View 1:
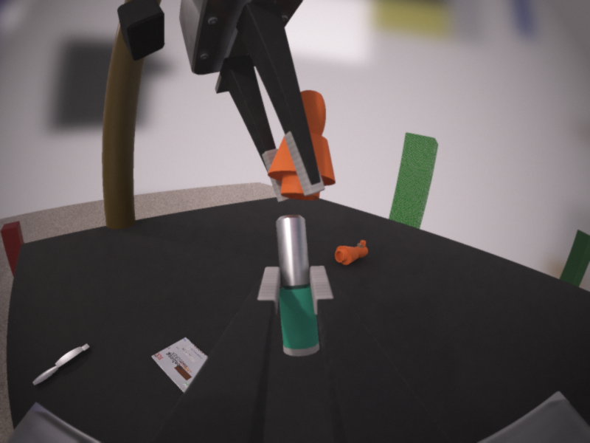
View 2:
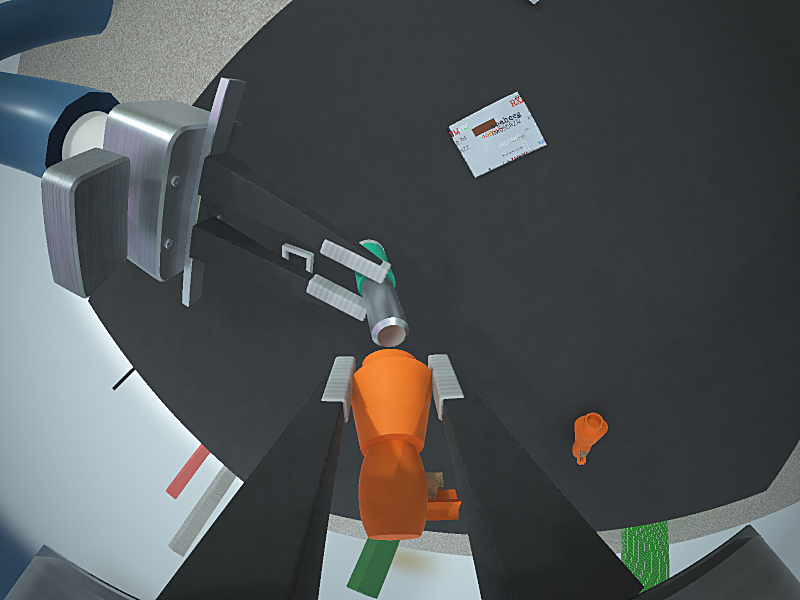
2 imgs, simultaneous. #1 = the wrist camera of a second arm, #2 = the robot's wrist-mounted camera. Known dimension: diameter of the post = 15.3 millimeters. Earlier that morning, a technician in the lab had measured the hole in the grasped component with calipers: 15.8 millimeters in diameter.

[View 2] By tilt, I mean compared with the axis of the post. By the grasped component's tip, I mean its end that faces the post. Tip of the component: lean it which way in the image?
Left

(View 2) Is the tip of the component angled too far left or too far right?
Too far right

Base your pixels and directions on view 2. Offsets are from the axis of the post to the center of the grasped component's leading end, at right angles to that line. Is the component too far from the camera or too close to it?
Too far from the camera, by 5.0 mm.

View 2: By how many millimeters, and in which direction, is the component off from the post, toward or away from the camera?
5.0 mm away from the camera

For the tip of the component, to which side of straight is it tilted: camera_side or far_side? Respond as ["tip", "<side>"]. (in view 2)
["tip", "camera_side"]

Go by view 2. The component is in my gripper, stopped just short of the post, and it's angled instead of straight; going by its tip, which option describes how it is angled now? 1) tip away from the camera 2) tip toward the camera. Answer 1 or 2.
2

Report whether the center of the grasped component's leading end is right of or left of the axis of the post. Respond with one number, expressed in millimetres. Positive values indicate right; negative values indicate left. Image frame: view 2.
-3.6

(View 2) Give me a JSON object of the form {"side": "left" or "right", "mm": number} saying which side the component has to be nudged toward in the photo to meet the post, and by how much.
{"side": "right", "mm": 3.6}
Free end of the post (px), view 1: [290, 216]
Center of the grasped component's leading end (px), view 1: [299, 196]
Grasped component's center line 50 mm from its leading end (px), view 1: [308, 114]
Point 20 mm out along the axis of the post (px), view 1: [287, 181]
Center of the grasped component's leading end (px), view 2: [390, 365]
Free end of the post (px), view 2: [391, 336]
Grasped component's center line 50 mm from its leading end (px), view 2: [393, 496]
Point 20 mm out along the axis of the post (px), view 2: [402, 372]
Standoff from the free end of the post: 10.5 mm
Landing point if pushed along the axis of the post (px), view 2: [385, 347]
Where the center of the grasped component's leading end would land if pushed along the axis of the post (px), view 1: [301, 215]

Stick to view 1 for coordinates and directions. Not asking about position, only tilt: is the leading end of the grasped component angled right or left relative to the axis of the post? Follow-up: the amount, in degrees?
Left, 11°

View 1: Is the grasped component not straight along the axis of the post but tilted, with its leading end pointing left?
Yes
